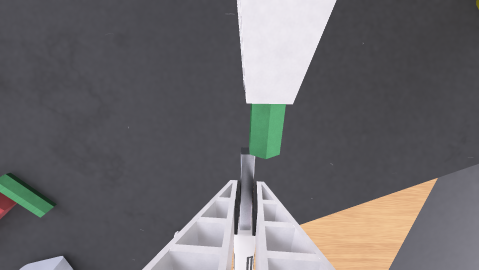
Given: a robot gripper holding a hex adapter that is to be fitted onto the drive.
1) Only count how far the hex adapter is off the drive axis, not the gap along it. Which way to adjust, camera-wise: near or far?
Far.
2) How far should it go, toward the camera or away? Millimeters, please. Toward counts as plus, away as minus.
-1.4 mm
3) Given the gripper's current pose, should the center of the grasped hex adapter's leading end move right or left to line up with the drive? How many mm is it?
left, 7.0 mm
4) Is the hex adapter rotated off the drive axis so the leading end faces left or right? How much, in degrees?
0°
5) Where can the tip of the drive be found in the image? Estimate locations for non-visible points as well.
[248, 150]
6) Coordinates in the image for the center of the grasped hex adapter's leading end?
[263, 150]
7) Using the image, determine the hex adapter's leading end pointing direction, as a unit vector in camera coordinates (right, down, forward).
[-0.02, 0.91, 0.42]
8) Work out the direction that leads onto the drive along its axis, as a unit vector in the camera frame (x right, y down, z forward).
[-0.02, 0.91, 0.42]
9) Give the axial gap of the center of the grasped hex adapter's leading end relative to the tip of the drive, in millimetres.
1.5 mm
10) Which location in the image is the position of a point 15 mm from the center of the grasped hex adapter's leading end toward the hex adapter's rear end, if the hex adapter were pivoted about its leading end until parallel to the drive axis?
[266, 118]
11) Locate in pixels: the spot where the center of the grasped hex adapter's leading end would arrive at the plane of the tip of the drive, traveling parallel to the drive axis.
[263, 153]
